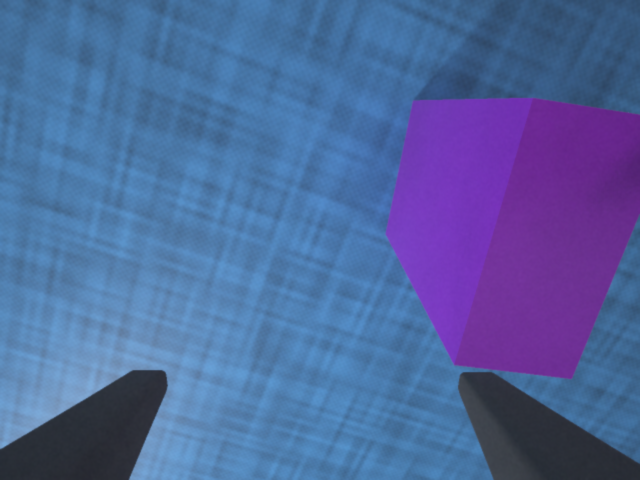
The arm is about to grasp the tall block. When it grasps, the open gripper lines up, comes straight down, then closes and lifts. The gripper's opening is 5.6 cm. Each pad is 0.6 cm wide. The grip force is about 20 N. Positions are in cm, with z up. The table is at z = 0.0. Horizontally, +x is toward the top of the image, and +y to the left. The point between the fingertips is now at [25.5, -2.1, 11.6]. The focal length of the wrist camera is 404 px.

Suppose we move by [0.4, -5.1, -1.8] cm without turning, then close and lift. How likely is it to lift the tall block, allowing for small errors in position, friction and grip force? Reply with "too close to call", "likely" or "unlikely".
too close to call

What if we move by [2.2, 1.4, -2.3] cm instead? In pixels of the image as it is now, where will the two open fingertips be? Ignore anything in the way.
[131, 234] and [376, 236]

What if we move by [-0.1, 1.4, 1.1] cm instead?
[61, 431] and [399, 433]
